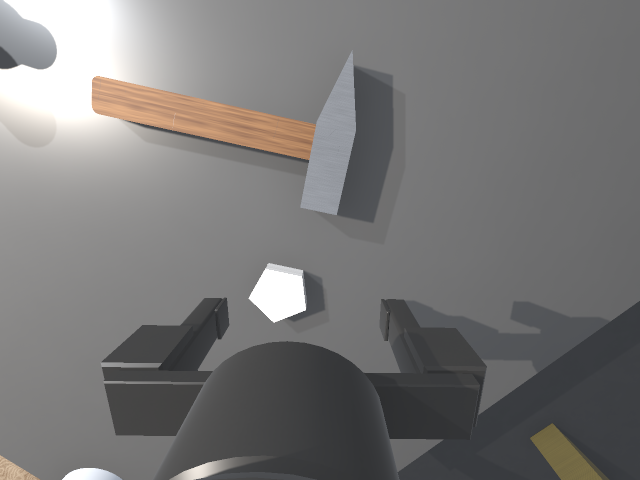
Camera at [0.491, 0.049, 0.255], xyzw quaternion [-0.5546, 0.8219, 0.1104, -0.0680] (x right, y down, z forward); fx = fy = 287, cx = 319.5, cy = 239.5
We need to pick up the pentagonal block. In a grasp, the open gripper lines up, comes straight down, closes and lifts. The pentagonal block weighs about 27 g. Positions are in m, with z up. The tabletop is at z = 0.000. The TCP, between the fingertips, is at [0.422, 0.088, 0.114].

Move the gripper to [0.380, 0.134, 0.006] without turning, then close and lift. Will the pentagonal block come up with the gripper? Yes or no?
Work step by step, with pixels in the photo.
Open fingertips: [241, 308] and [327, 308]
Their height above the table: 0.006 m
Way in: clear.
The fingers overlap it by 0.010 m from their tips.
Width at the pads: 0.045 m
Once gripped, the pads press on it about 20° from head-on.
Weight: about 27 g
Center of mass: [280, 291], 0.018 m horizontally from the middle of where it's gripped
The pads can hold that.
Answer: Yes

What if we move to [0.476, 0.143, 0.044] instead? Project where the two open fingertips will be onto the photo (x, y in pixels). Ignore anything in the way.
[160, 231] and [270, 231]

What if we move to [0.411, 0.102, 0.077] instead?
[235, 305] and [356, 306]

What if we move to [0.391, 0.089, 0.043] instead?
[272, 300] and [374, 301]
